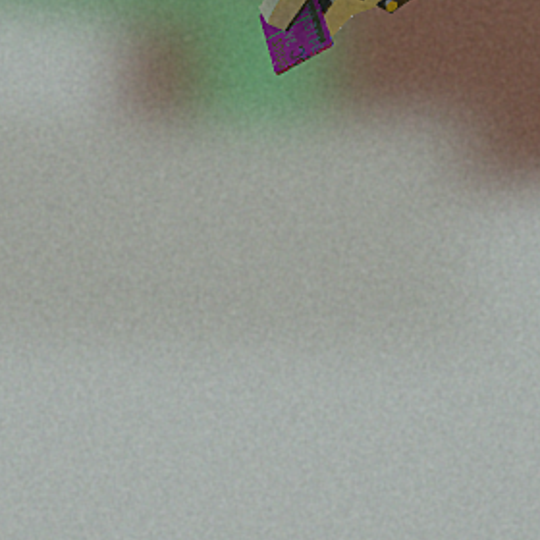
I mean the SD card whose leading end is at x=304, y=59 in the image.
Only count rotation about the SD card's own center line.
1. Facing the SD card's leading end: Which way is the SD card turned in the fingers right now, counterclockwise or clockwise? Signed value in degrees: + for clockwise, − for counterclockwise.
23
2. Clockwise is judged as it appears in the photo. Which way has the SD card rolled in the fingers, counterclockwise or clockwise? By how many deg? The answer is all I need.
Clockwise, 23°
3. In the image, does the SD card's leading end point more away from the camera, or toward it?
Toward
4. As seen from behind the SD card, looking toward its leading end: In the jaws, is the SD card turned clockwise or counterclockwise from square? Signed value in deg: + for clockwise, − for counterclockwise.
-23
